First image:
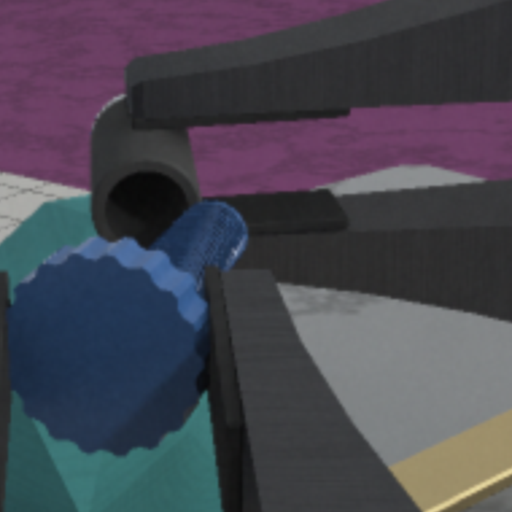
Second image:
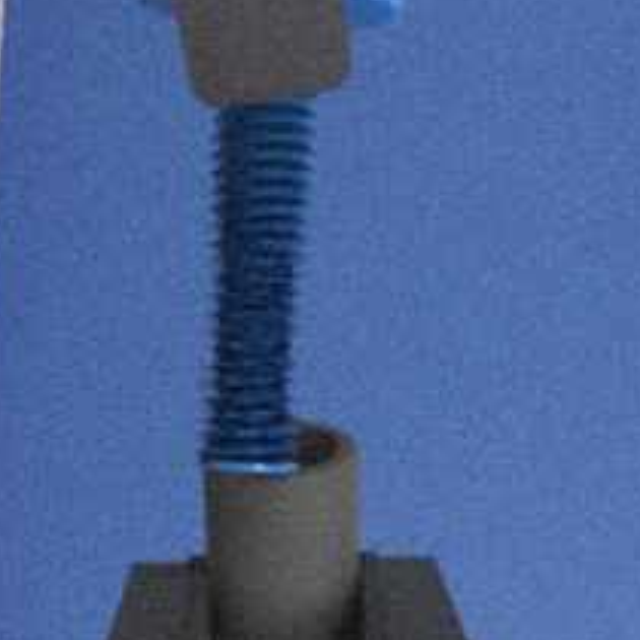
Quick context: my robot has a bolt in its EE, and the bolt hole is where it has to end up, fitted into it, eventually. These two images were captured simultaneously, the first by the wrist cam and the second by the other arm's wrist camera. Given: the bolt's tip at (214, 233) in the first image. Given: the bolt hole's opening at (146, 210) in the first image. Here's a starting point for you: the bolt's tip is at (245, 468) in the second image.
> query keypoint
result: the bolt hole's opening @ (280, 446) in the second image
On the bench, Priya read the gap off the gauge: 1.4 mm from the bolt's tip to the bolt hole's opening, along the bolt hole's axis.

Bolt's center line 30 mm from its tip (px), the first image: (129, 323)
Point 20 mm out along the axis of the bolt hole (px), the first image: (153, 280)
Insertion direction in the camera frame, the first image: [0.02, -0.35, 0.94]
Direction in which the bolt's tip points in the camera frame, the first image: [0.36, -0.27, 0.89]
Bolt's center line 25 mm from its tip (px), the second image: (263, 127)
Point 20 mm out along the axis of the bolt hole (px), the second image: (274, 196)
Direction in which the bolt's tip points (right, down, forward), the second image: [-0.05, 0.99, 0.10]
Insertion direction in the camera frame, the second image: [0.04, 0.91, 0.42]
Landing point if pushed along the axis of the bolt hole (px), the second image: (246, 485)
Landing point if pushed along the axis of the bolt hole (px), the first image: (213, 229)

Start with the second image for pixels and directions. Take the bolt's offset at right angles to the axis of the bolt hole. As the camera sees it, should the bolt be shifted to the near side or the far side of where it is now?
the far side

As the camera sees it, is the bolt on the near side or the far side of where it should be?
the near side

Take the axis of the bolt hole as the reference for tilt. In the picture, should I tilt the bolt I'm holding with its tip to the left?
No

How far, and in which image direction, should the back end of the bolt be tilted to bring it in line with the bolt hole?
5° to the left

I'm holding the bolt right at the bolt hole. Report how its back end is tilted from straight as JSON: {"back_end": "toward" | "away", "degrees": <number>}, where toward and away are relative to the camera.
{"back_end": "away", "degrees": 19}

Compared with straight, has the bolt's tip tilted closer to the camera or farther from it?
Closer to the camera.

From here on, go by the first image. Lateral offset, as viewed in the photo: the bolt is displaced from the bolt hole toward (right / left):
Right

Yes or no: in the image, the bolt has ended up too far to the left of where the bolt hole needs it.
No
